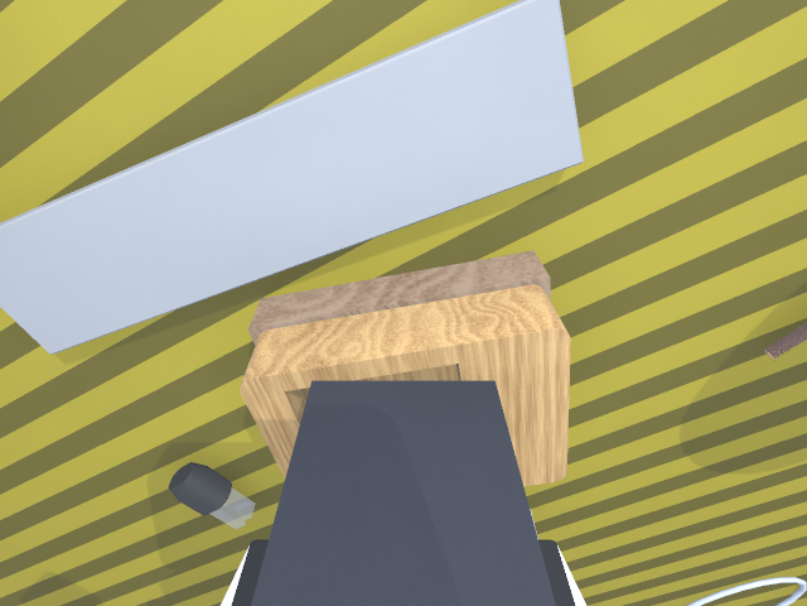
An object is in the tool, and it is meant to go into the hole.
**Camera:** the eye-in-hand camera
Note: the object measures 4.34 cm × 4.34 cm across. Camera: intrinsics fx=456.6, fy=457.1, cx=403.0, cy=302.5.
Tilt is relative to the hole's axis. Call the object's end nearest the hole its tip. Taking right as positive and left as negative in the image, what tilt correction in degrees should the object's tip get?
-2°
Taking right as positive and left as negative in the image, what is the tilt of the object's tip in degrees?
2°
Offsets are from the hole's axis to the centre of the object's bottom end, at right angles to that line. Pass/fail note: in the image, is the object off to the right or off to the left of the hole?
Off to the right
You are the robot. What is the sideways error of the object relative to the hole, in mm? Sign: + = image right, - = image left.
+4.1 mm
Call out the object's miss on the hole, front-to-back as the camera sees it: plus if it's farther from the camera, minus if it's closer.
-4.5 mm
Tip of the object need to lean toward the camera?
Yes
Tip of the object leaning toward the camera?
No
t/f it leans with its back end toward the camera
true
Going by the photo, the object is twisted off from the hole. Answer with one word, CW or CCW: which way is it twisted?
CW
